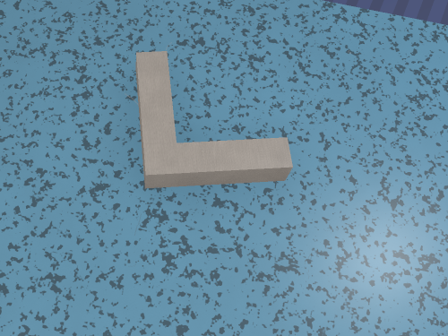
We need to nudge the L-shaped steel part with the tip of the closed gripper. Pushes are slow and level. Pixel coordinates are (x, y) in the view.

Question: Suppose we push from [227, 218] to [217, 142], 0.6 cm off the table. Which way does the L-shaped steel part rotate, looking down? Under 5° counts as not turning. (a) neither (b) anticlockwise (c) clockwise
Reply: b
